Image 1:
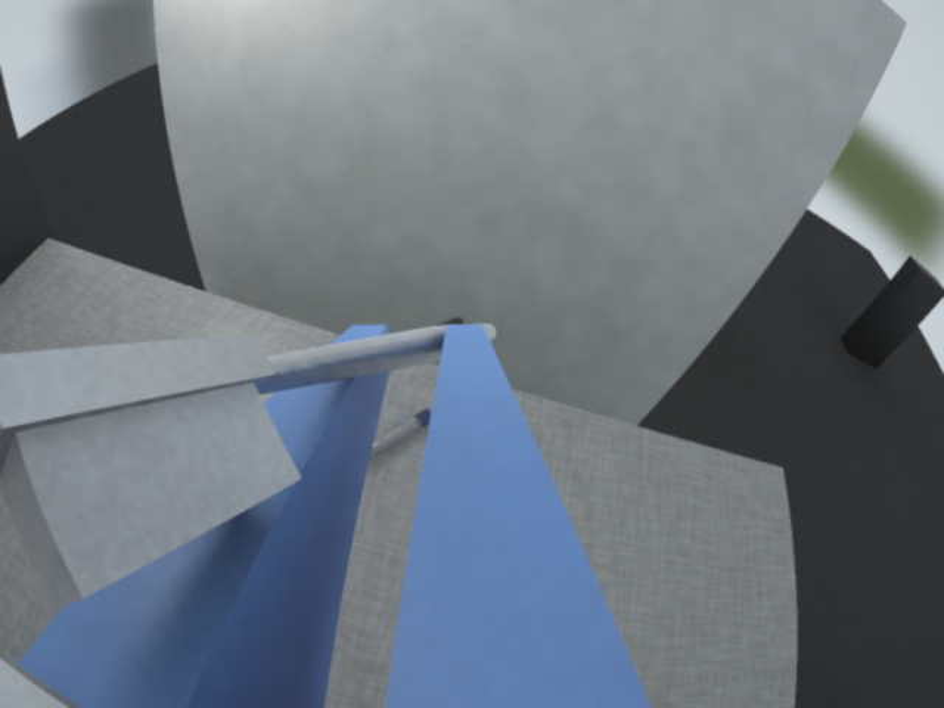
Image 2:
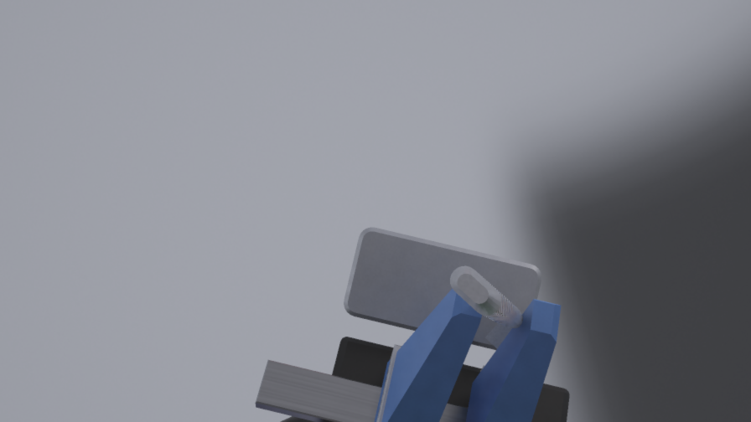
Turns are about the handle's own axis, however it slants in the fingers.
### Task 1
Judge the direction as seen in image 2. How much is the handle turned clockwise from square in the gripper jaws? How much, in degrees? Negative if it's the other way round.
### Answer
30
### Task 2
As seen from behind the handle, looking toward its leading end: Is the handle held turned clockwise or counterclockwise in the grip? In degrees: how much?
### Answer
30° counterclockwise
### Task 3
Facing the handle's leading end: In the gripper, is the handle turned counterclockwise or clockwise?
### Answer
Clockwise
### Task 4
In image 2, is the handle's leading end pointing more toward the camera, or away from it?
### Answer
Toward
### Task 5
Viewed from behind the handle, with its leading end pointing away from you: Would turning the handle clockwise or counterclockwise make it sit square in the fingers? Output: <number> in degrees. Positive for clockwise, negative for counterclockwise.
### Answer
30
